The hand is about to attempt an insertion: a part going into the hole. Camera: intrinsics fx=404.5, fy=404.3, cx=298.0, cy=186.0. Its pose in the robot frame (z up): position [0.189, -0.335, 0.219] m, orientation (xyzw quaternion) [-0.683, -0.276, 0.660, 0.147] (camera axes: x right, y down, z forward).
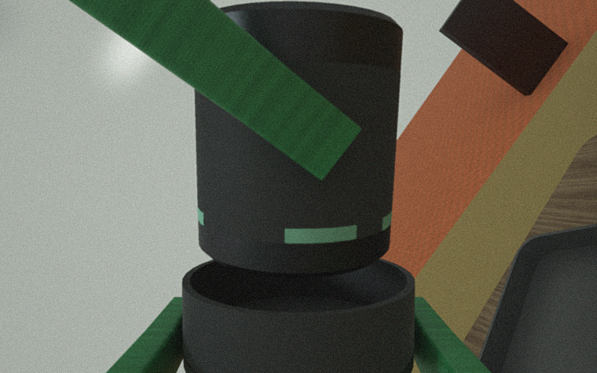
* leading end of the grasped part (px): (294, 243)
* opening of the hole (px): (298, 273)
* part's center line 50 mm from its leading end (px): (297, 73)
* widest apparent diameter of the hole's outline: 216 px
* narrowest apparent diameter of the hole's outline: 62 px
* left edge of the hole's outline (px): (193, 273)
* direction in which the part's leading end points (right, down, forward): [-0.02, 0.98, 0.18]
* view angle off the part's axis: 72°
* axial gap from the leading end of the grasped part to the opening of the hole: 9.3 mm
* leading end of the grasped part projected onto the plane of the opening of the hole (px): (294, 273)
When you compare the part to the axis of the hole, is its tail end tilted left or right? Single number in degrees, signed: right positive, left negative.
1
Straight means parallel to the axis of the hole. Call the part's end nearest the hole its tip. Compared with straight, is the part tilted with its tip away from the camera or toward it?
It's tilted with its tip away from the camera.
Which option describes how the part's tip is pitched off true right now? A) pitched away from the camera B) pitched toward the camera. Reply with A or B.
A
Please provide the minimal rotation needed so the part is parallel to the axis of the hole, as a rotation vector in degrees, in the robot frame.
[1, -4, 6]
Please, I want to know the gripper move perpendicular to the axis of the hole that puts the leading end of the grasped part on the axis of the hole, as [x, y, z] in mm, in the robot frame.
[-0.4, 0.7, -1.1]
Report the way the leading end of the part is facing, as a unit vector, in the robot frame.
[0.00, -0.83, -0.55]
